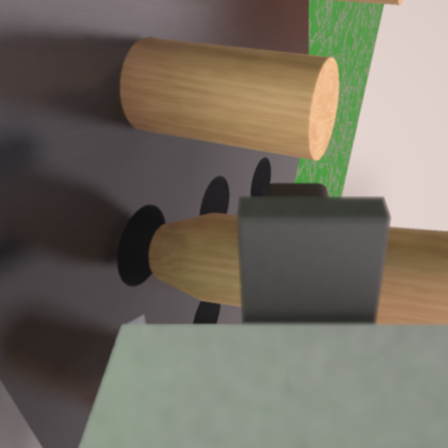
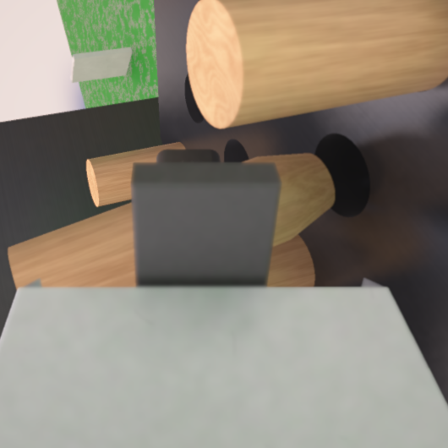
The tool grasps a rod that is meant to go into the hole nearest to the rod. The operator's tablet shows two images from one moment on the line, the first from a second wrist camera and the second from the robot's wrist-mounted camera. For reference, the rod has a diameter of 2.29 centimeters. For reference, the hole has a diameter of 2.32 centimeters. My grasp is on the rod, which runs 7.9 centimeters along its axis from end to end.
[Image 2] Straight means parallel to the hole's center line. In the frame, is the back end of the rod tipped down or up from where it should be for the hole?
down
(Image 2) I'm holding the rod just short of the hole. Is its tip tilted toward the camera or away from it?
Toward the camera.
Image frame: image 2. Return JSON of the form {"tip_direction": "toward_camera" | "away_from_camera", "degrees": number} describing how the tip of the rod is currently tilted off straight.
{"tip_direction": "toward_camera", "degrees": 5.6}
